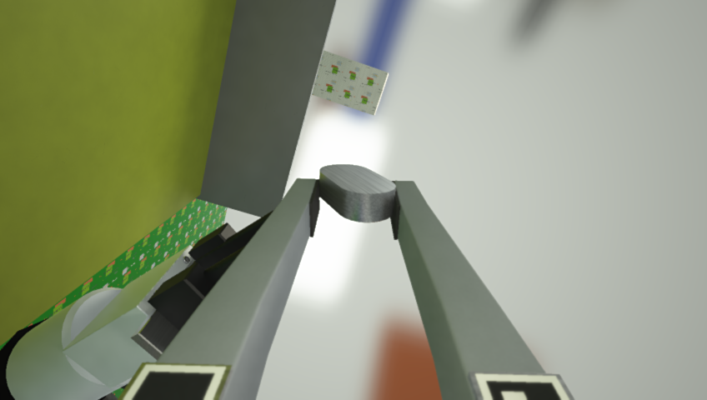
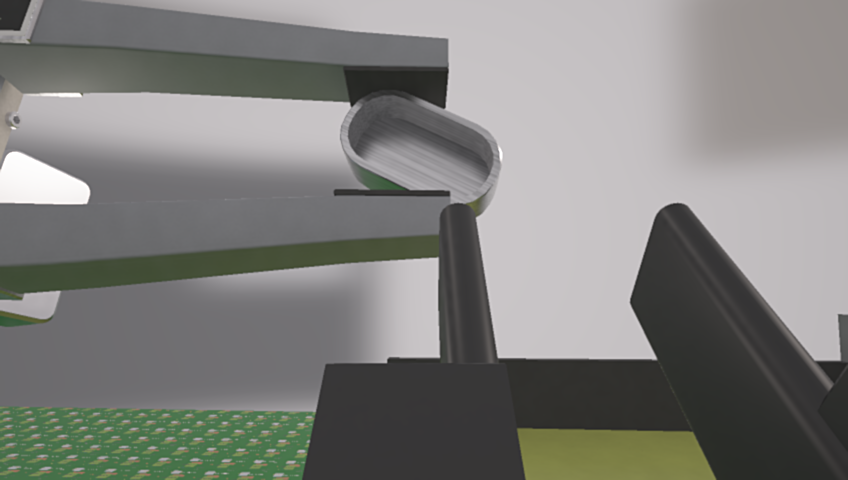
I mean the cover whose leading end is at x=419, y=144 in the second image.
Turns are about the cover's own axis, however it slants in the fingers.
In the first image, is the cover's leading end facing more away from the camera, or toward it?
away
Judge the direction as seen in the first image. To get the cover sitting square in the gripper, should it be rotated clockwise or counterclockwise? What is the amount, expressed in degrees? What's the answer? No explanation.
clockwise, 28 deg
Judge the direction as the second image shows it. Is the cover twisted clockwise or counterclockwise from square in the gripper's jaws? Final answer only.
clockwise
